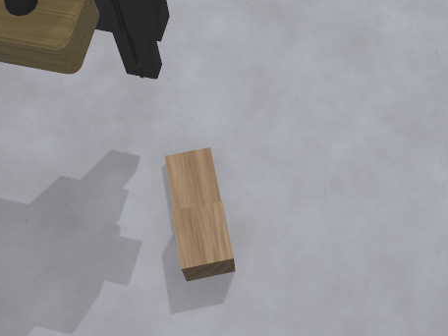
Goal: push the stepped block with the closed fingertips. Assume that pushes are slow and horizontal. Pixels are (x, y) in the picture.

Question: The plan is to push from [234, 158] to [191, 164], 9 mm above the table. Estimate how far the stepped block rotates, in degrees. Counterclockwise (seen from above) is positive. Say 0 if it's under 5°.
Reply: 24
